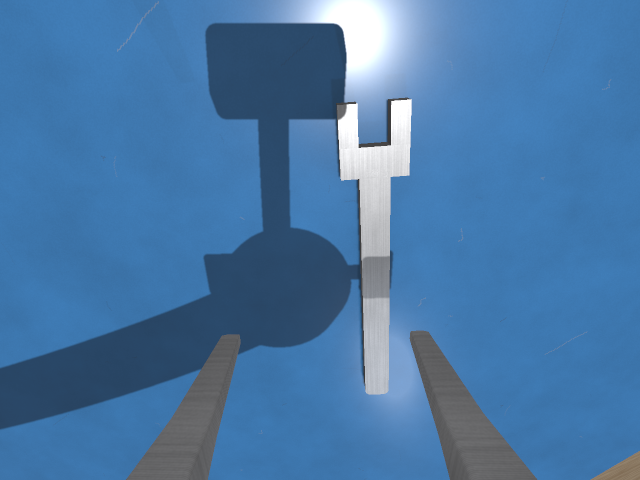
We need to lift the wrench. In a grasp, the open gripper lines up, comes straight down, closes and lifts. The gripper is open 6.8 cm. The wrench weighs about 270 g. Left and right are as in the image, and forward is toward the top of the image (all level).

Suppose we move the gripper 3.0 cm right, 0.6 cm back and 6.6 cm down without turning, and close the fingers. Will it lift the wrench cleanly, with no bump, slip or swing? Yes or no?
No

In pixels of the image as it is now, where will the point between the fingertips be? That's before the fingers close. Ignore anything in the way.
[375, 267]

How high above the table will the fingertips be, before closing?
1.5 cm
